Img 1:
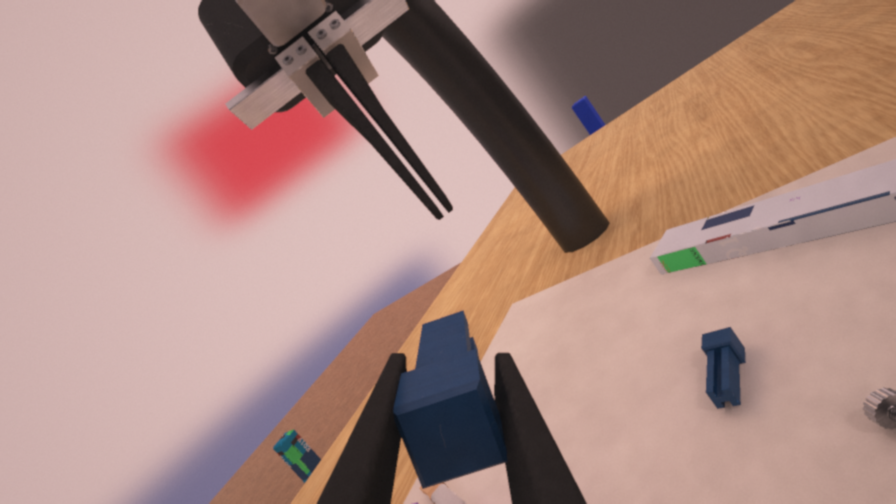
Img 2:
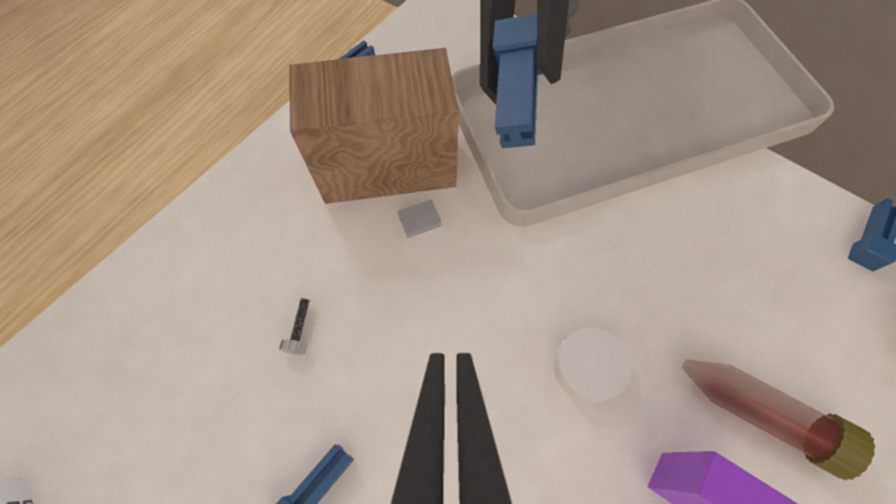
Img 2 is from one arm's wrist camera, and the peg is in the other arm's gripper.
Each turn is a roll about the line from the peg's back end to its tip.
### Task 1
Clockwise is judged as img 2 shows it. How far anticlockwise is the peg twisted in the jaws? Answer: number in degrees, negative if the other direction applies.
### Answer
-19
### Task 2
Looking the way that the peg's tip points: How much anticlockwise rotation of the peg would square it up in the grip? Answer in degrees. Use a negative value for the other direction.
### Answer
-19
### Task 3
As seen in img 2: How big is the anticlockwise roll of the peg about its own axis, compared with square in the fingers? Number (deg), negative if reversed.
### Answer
-19
